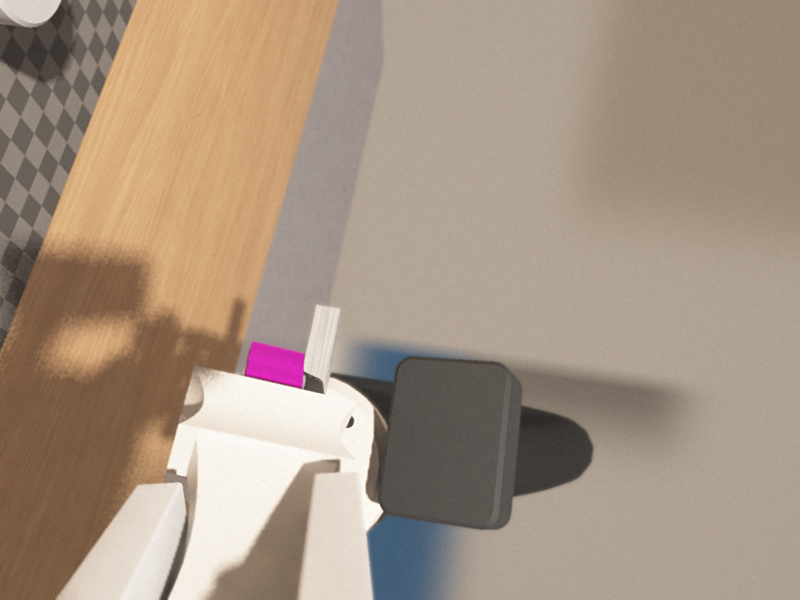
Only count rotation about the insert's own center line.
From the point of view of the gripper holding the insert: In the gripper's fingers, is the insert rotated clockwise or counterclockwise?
clockwise
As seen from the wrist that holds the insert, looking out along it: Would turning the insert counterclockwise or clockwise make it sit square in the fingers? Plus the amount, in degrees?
counterclockwise, 22°
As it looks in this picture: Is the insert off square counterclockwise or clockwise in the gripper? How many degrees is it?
clockwise, 22°
